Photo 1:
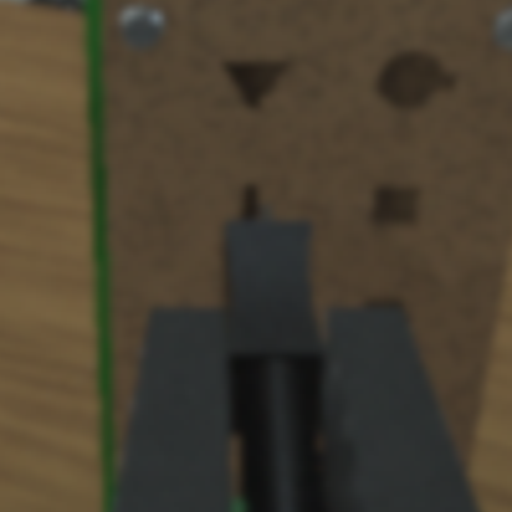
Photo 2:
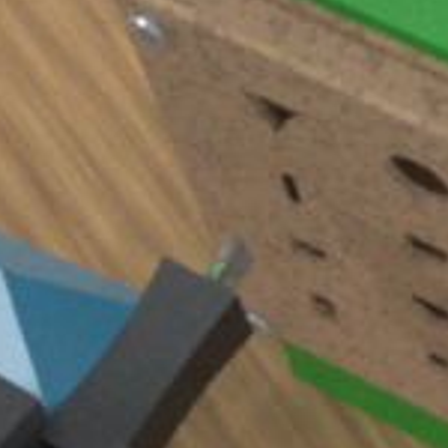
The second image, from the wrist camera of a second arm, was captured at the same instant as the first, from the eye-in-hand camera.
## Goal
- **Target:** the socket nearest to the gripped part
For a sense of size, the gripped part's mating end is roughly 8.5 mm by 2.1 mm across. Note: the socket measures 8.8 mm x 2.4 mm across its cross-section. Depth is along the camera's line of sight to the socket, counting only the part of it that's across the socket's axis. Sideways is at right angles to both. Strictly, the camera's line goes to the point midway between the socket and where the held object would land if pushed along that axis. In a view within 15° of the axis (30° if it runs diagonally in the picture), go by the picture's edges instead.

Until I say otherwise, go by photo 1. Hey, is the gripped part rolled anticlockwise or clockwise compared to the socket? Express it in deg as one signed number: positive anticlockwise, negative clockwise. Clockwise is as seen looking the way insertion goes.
1
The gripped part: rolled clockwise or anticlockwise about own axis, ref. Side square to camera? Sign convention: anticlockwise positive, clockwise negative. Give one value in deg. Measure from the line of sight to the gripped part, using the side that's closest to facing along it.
-4
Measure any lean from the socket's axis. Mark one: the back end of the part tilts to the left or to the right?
left
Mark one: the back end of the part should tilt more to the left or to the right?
right
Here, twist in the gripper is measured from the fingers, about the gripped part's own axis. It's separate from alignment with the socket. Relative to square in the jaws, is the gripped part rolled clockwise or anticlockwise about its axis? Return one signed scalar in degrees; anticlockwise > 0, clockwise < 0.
0
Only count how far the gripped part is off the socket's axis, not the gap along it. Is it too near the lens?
Yes
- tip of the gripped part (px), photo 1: [264, 227]
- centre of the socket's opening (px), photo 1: [249, 208]
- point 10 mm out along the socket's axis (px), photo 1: [253, 244]
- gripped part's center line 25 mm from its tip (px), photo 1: [271, 334]
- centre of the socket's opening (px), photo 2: [291, 188]
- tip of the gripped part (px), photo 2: [243, 249]
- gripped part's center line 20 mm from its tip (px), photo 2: [159, 365]
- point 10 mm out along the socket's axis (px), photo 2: [255, 242]
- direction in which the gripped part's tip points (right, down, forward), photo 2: [0.50, -0.79, 0.35]
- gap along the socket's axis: 13.5 mm
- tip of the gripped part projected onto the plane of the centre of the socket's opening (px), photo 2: [293, 174]
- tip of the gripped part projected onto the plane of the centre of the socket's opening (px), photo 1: [258, 178]
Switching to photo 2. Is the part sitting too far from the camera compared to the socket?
No
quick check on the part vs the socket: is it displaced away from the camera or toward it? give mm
toward the camera, 5.2 mm
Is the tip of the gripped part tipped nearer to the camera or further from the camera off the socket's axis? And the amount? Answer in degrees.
nearer, 1°
